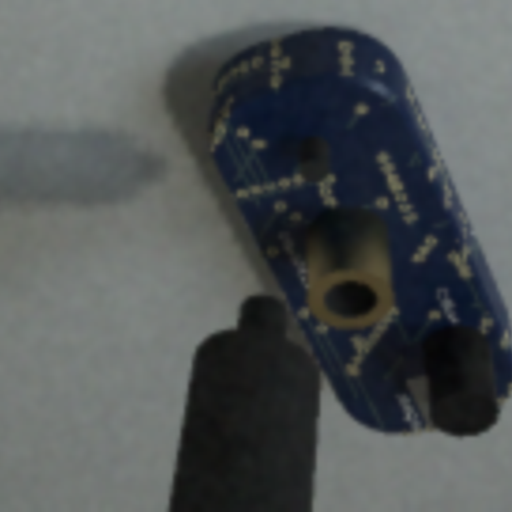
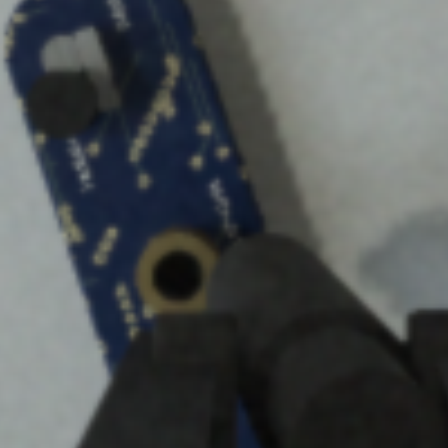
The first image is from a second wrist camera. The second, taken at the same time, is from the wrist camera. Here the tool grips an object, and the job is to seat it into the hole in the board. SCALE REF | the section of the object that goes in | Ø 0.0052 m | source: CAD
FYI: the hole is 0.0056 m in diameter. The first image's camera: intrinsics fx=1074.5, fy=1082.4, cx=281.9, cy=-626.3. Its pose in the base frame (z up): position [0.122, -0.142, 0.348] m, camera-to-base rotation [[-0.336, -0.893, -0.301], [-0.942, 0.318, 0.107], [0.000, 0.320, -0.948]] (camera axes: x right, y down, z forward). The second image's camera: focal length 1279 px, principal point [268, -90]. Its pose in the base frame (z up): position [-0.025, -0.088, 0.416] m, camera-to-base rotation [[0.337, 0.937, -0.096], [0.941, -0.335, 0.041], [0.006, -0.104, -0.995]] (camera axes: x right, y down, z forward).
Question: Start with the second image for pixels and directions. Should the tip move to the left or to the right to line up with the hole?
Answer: Left

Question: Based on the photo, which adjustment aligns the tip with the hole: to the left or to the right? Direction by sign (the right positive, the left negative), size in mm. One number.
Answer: -9.3

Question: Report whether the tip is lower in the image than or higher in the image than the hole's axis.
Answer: Lower

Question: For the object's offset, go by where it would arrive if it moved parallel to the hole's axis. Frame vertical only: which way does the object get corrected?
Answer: Toward the top

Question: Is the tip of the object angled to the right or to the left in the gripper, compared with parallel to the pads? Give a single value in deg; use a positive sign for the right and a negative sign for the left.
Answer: -6.8

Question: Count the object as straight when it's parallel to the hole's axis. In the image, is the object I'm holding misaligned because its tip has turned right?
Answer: No

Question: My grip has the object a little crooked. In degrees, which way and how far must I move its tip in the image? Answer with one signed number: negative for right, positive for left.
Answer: -6.8°

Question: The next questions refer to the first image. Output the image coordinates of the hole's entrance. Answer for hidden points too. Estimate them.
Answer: [350, 299]

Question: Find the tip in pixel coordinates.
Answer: [264, 310]

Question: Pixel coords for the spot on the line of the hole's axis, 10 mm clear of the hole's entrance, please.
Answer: [356, 415]

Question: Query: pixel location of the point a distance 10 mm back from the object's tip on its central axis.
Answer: [250, 428]

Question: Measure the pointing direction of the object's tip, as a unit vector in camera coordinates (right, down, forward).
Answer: [0.12, -0.32, 0.94]

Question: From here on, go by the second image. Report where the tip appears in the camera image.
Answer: [261, 286]

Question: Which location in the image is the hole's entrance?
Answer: [178, 276]

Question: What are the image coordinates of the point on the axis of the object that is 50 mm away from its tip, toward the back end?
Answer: [344, 413]

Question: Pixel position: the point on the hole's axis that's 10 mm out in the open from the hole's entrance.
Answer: [171, 293]

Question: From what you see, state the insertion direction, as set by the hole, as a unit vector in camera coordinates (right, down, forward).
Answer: [-0.01, 0.10, 0.99]

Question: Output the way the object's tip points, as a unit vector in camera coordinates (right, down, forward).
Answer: [-0.12, 0.11, 0.99]

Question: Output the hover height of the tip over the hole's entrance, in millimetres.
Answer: 1.5 mm

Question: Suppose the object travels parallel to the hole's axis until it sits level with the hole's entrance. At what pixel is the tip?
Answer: [261, 284]

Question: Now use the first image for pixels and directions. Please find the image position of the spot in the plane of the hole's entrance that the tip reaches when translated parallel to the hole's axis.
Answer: [264, 294]
